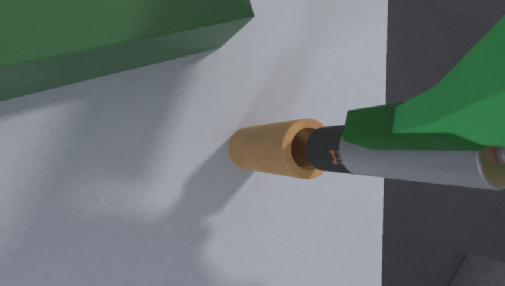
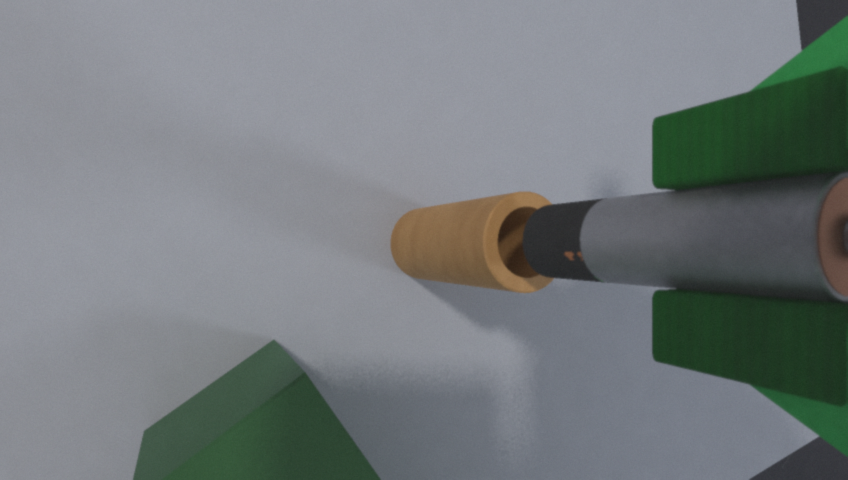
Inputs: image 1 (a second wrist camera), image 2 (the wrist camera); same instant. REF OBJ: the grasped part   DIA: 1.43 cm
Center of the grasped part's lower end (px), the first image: (323, 148)
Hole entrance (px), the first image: (309, 148)
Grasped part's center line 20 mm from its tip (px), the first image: (371, 149)
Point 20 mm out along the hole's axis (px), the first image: (350, 149)
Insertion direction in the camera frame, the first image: [-0.43, 0.00, 0.90]
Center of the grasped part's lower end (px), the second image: (551, 241)
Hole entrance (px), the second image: (527, 242)
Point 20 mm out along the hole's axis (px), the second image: (597, 241)
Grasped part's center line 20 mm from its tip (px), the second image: (632, 240)
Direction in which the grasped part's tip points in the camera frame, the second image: [-0.43, 0.00, 0.90]
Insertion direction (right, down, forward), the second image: [-0.43, 0.00, 0.90]
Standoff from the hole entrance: 7.7 mm
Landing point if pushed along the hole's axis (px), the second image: (527, 241)
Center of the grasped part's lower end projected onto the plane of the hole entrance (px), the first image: (309, 148)
